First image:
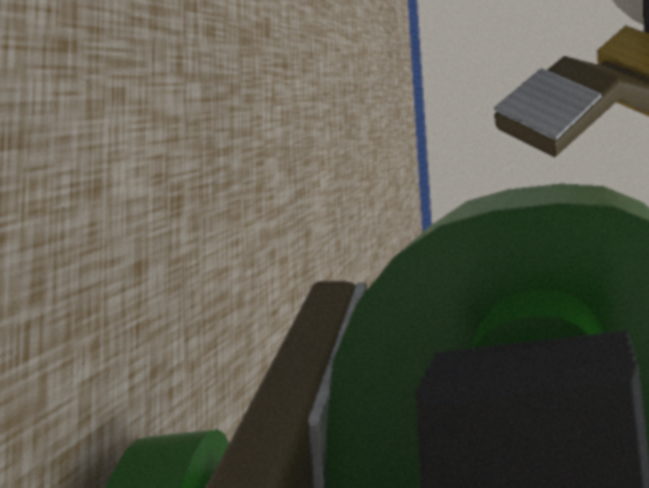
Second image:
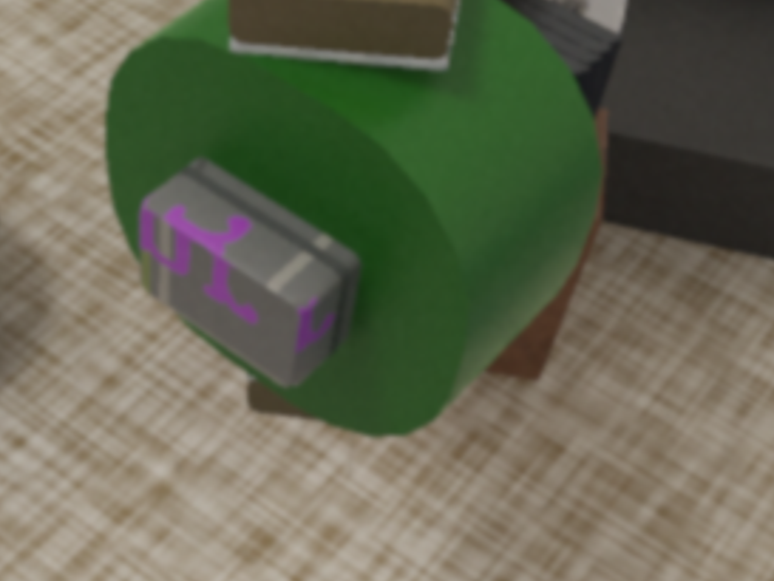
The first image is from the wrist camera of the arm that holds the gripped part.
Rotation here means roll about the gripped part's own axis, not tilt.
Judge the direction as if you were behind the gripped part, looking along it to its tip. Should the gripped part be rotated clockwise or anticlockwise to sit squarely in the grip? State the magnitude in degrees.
Clockwise, 7 degrees
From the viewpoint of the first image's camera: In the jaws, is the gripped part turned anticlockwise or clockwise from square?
Anticlockwise
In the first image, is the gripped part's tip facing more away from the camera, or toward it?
Away
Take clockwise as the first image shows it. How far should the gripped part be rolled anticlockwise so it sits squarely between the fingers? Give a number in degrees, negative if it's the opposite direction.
-7
